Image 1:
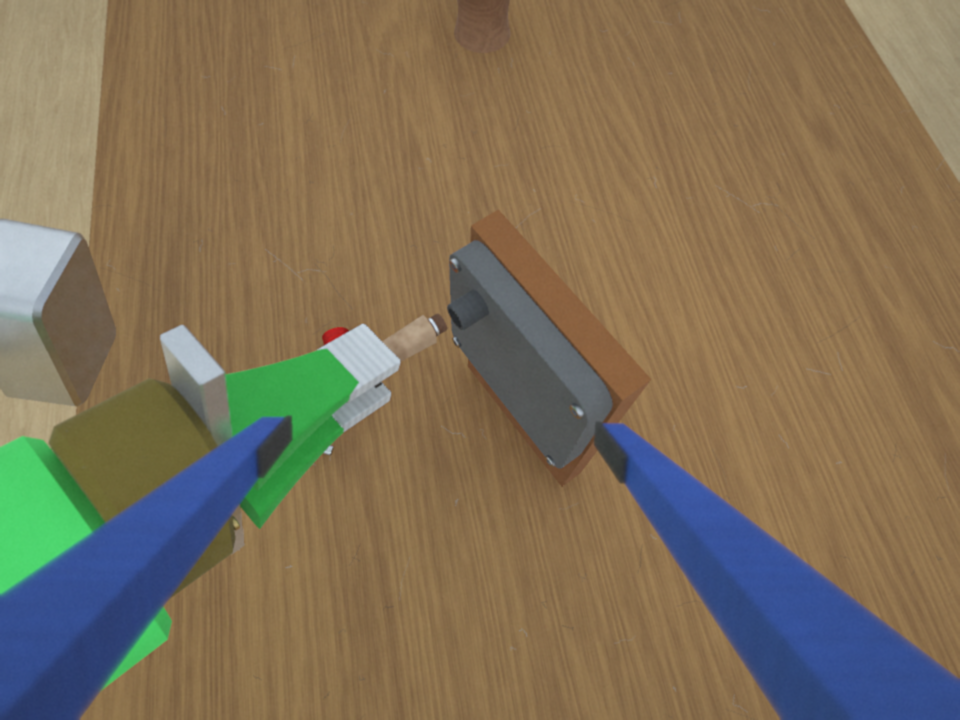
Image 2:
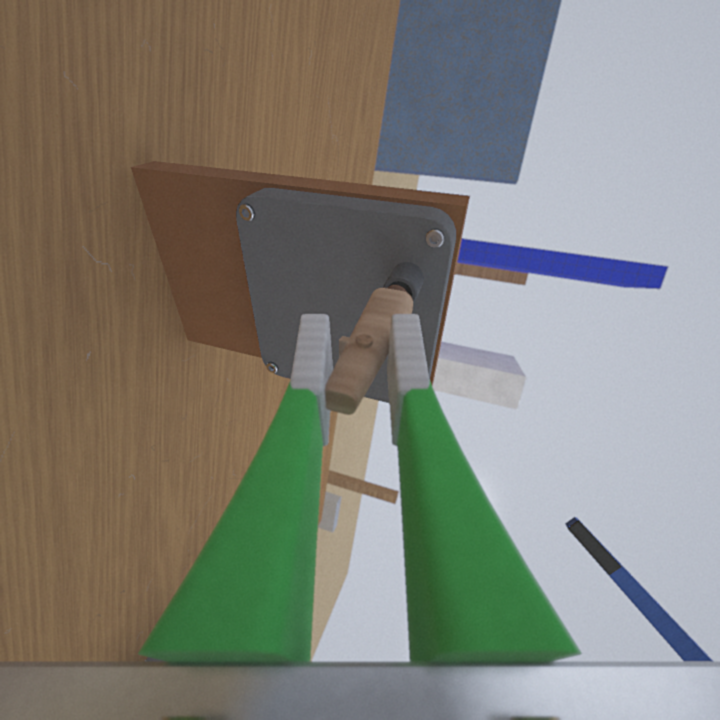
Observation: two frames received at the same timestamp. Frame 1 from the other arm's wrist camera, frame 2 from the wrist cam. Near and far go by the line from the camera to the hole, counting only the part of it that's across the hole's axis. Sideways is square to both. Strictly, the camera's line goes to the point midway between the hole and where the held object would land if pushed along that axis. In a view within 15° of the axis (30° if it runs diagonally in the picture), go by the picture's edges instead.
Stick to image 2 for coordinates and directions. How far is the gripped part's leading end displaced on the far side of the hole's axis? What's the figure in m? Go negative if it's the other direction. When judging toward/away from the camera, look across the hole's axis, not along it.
-0.0014
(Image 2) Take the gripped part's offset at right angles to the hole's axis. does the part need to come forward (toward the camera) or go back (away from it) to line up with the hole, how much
back, 1.4 mm
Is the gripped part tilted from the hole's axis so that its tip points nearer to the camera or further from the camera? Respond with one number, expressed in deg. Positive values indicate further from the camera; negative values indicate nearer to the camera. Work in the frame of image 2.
2
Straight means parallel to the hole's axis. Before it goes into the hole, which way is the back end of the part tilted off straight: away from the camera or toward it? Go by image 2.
The back end is tilted 2° toward the camera.
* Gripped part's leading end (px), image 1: [442, 321]
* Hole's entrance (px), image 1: [454, 318]
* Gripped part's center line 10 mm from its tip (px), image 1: [418, 335]
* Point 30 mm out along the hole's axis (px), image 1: [383, 362]
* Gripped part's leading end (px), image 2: [396, 295]
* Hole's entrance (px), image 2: [399, 293]
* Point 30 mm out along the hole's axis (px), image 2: [370, 349]
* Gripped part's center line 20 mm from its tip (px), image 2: [377, 330]
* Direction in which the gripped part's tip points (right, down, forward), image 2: [0.31, -0.57, 0.76]
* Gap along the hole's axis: 0.0044 m
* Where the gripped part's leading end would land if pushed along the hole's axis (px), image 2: [399, 288]
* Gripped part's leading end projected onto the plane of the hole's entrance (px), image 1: [452, 315]
